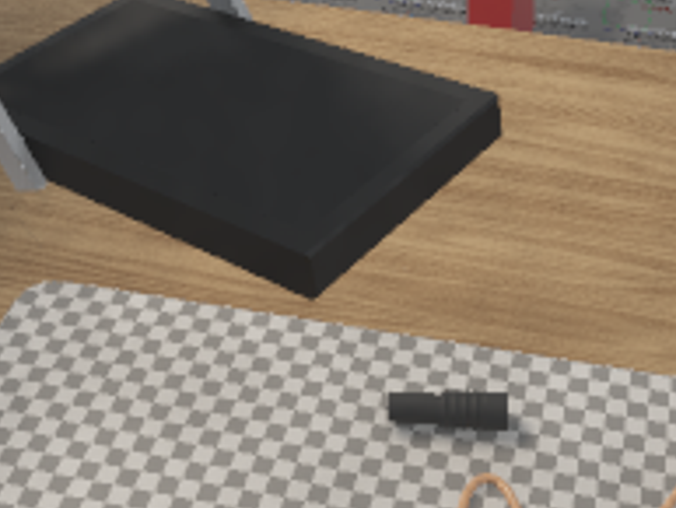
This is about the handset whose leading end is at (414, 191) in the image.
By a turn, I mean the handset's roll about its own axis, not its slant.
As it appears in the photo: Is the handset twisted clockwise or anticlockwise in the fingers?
Clockwise

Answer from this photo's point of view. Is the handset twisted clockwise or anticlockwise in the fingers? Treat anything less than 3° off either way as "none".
Clockwise

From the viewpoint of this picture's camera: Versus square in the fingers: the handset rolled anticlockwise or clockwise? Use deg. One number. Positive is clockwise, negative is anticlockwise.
4

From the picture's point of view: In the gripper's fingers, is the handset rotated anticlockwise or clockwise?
Clockwise
